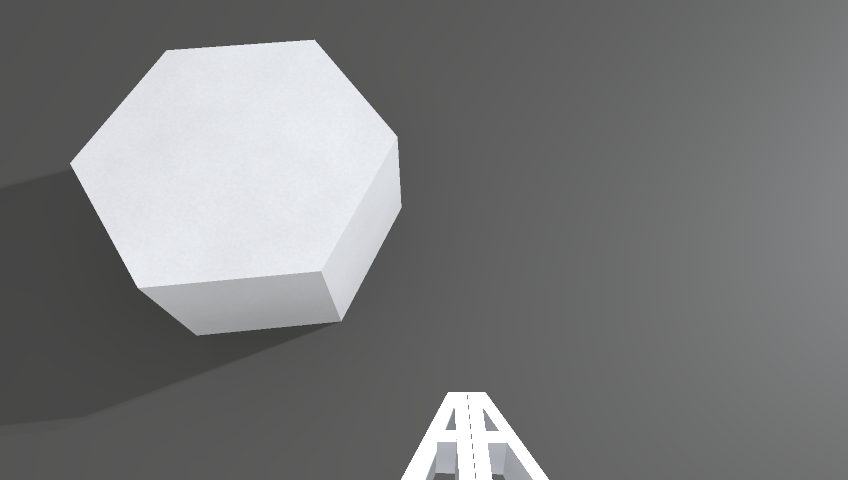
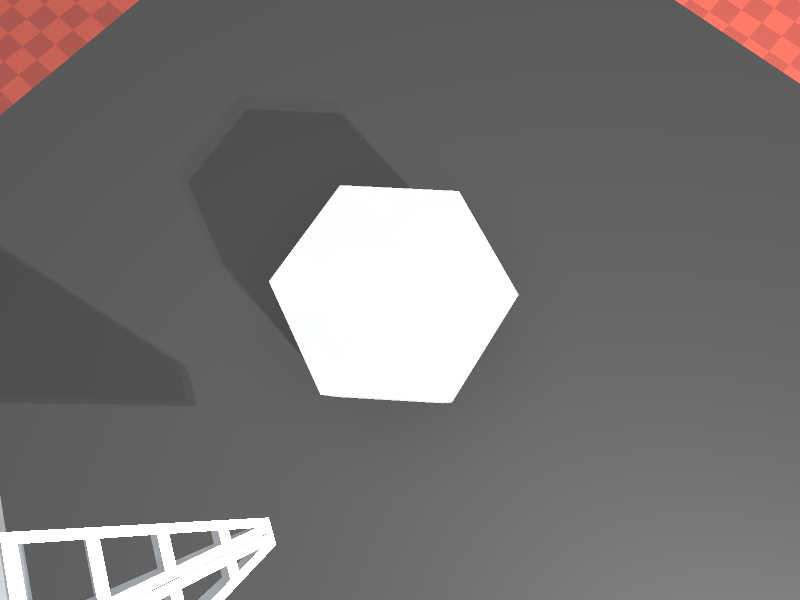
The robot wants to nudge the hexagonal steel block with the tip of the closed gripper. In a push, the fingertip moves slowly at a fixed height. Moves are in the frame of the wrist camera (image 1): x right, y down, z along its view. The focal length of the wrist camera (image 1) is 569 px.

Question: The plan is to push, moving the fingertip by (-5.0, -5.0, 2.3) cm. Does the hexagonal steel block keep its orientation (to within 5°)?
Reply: Yes.
